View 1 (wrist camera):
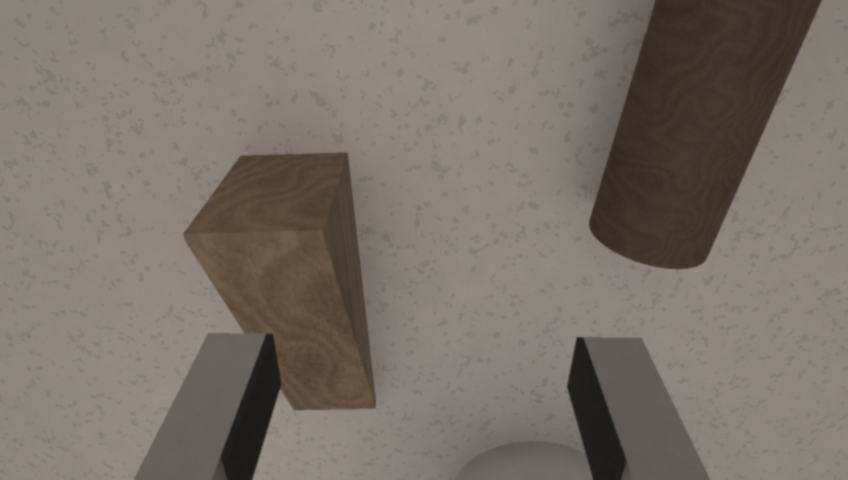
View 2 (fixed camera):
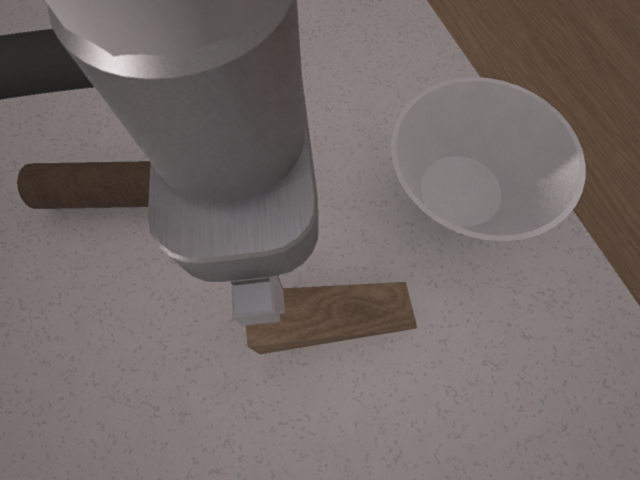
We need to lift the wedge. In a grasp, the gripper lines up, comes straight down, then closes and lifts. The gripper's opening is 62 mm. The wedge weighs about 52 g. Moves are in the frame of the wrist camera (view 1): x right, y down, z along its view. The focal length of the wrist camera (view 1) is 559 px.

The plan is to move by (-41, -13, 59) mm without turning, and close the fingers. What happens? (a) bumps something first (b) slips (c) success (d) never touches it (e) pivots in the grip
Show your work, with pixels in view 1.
Open fingertips: (198, 277) and (393, 280)
Their height above the table: 11 mm
Way in: clear.
The fingers overlap it by 23 mm from their tips.
Width at the pads: 32 mm
Once gripped, the pads press on it head-on.
Weight: about 52 g
Center of mass: (302, 287), 1 mm horizontally from the middle of where it's gripped
The pads can hold that.
Answer: c

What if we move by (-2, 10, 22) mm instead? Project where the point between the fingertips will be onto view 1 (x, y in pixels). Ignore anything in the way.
(416, 381)

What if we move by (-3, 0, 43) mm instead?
(414, 328)

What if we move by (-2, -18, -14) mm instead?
(416, 281)

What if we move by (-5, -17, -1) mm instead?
(400, 278)
